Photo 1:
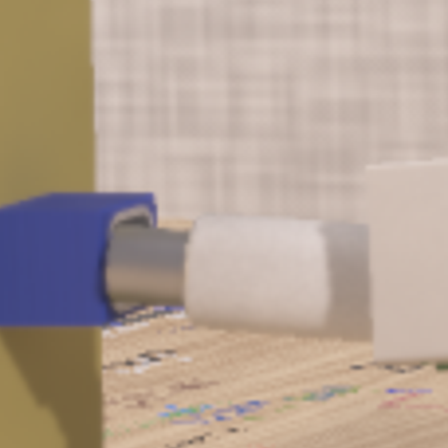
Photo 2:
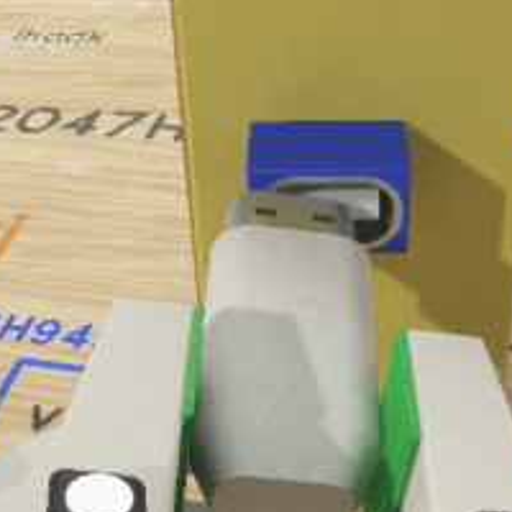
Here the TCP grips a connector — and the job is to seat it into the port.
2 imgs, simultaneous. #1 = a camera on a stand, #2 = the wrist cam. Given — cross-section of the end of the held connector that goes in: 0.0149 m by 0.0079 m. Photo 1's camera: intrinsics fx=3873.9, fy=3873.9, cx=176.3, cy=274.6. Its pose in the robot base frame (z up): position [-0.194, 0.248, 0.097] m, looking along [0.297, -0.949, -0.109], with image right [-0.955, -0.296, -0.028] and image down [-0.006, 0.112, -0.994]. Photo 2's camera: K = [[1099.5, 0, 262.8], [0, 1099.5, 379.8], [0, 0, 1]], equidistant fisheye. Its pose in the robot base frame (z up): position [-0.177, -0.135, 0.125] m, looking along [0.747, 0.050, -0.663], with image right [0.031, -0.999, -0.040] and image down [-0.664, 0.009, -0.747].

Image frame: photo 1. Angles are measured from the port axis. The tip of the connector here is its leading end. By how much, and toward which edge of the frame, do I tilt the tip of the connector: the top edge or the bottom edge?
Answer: 4° toward the bottom edge
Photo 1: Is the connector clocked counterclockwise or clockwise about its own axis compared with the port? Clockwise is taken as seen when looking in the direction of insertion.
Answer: Clockwise
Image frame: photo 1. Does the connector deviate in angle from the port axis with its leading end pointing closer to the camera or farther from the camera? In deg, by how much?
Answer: 0 degrees
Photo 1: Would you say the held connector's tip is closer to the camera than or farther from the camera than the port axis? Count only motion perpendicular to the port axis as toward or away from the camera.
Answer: Closer
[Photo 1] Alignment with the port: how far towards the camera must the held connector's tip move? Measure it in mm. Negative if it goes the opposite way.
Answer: -4.5
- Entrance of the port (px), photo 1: [131, 258]
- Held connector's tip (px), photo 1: [127, 265]
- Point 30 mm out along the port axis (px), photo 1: [409, 259]
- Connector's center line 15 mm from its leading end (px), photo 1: [266, 276]
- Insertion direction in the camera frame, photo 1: [-0.95, -0.01, 0.30]
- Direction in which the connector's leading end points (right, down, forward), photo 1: [-0.95, -0.08, 0.29]
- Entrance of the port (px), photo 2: [329, 213]
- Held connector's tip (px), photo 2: [290, 220]
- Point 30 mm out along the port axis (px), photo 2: [333, 383]
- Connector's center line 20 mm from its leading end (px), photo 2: [287, 337]
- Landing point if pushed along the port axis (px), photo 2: [290, 215]
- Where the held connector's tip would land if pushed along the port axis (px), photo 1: [117, 265]
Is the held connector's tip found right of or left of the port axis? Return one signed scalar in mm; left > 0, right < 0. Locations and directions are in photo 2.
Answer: +4.6
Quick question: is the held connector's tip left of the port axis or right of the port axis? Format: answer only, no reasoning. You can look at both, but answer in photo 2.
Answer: Left
